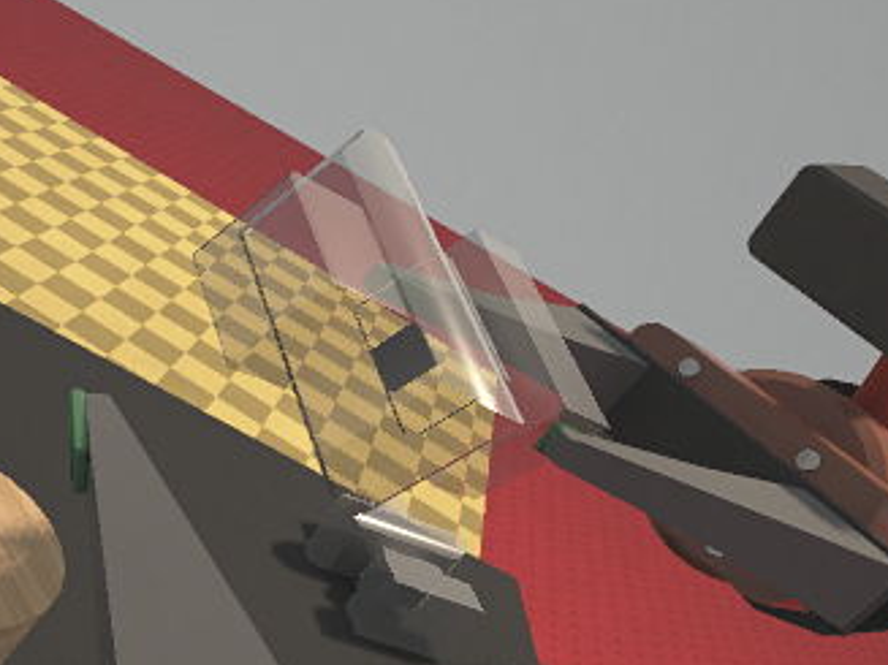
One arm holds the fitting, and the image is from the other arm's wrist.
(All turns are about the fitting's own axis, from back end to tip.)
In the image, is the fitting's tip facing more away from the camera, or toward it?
toward
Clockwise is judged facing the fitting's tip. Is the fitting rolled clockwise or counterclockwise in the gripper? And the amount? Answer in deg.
clockwise, 19 degrees
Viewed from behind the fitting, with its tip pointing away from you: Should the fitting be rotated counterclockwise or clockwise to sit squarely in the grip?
clockwise
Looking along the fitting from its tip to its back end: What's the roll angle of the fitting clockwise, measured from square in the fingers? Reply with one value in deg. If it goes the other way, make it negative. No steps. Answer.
19
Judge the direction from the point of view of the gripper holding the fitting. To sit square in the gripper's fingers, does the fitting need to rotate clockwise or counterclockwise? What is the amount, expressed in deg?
clockwise, 19 degrees
